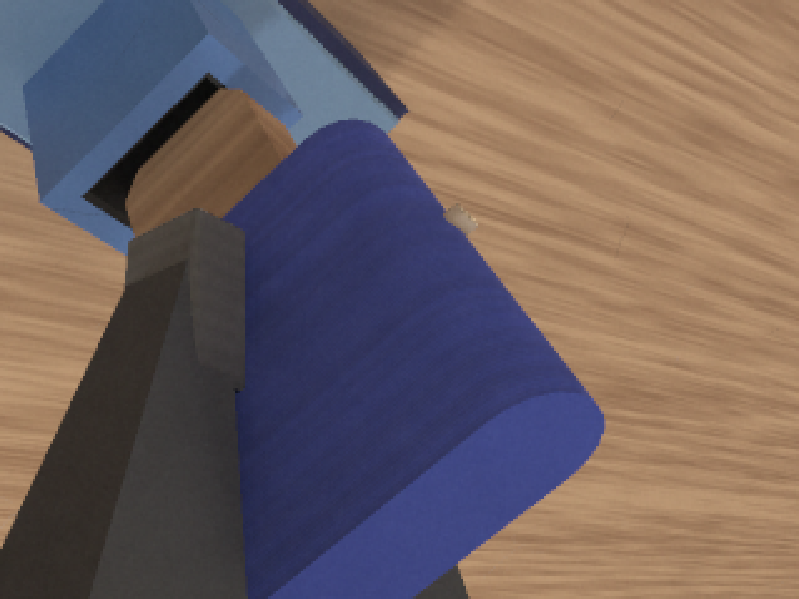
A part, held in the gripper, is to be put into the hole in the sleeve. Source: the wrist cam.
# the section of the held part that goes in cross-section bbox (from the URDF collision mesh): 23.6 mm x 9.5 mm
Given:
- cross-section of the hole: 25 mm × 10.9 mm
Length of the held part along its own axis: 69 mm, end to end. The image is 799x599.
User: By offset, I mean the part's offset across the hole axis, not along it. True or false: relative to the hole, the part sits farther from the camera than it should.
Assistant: False
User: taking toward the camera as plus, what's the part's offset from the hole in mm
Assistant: +1.6 mm
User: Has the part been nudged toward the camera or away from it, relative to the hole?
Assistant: Toward it
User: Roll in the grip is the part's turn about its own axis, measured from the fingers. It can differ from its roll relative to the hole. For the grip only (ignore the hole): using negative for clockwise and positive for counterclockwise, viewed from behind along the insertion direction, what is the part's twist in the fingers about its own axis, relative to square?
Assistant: -5°
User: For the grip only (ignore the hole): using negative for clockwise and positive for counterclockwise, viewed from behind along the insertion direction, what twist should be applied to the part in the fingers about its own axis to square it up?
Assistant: 5°
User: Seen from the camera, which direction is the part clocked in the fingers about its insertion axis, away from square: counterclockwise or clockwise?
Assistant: clockwise
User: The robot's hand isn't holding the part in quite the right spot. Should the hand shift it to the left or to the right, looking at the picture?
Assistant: It should shift it to the left.
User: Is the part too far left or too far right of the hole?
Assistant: right
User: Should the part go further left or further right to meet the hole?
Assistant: left
